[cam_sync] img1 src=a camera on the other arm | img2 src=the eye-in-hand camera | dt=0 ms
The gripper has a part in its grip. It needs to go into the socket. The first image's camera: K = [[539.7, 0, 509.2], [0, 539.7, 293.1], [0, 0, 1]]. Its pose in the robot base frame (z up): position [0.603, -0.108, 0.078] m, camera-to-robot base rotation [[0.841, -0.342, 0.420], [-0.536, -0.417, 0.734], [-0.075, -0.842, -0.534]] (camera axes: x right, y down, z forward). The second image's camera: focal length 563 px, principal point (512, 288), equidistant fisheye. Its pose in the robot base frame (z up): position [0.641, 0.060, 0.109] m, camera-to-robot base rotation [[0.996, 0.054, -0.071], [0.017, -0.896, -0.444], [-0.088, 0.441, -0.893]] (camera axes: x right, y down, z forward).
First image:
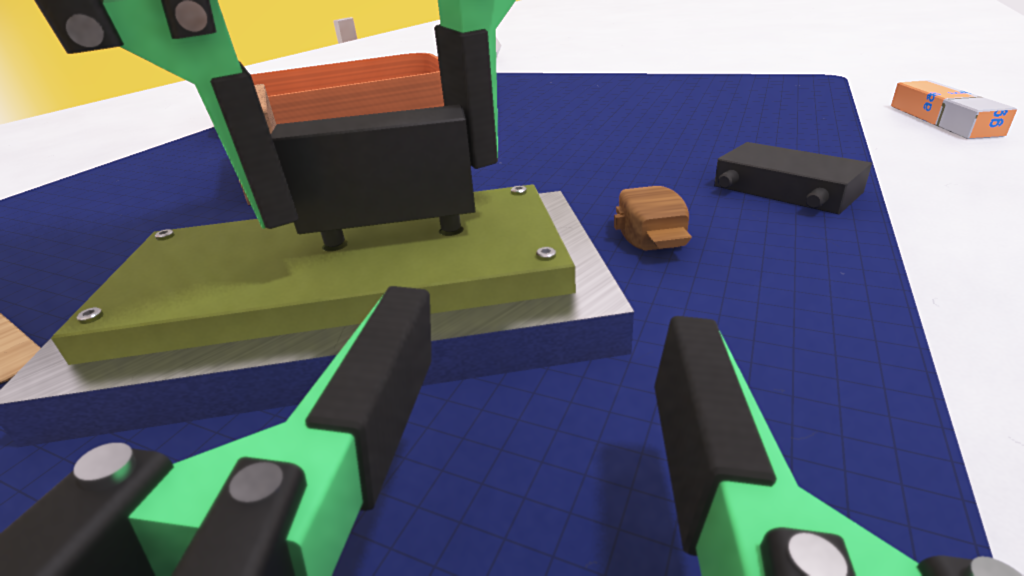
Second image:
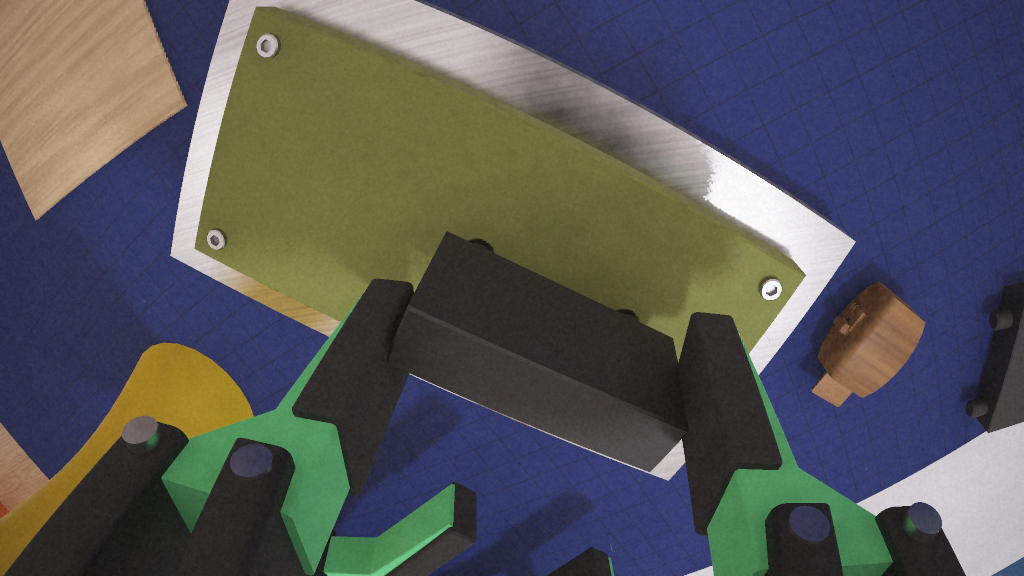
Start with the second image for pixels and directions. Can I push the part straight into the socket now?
No. Tilt the part's back end 4° toward the camera, pivoting on its leading end. Then slide it straight in.

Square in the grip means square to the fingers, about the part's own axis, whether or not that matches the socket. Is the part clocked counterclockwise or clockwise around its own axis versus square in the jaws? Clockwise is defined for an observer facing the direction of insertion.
clockwise
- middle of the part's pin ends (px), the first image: (393, 235)
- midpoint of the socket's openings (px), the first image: (393, 237)
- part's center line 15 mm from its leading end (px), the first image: (381, 181)
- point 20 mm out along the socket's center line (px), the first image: (377, 161)
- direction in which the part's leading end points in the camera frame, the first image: [0.06, 0.80, 0.59]
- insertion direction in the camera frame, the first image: [0.08, 0.84, 0.53]
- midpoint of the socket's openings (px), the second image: (551, 290)
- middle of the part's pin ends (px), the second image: (552, 290)
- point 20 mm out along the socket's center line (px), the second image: (548, 350)
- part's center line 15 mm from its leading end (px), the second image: (547, 339)
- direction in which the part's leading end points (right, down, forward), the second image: [0.12, -0.50, 0.86]
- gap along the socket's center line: 0.000 m
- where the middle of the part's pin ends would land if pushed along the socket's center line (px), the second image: (552, 289)
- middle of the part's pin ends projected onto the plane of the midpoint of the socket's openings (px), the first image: (393, 237)
